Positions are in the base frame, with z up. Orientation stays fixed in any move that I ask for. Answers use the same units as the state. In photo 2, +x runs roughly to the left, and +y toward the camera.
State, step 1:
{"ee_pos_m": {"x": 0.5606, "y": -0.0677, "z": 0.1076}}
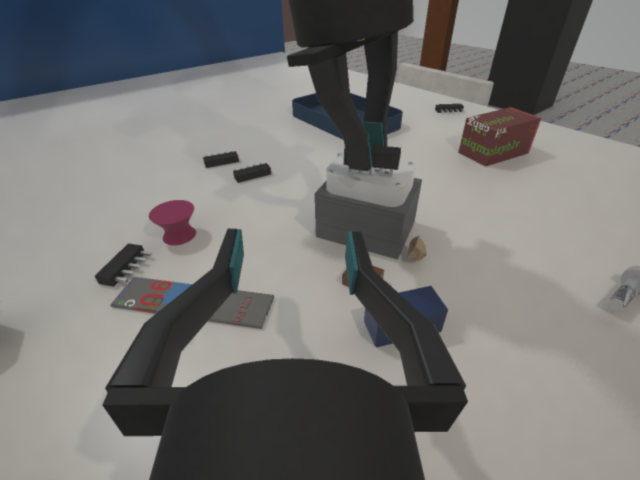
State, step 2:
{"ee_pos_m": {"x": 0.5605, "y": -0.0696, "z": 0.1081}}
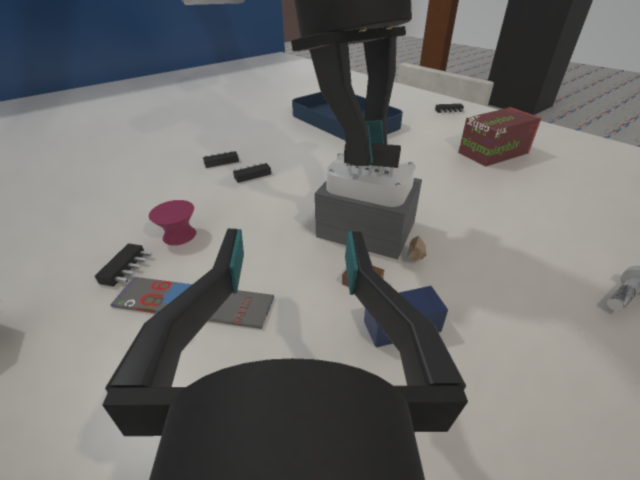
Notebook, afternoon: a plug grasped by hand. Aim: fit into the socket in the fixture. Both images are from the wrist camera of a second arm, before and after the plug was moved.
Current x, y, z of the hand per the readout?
{"x": 0.5605, "y": -0.0696, "z": 0.1081}
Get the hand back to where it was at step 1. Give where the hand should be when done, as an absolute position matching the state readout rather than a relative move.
{"x": 0.5606, "y": -0.0677, "z": 0.1076}
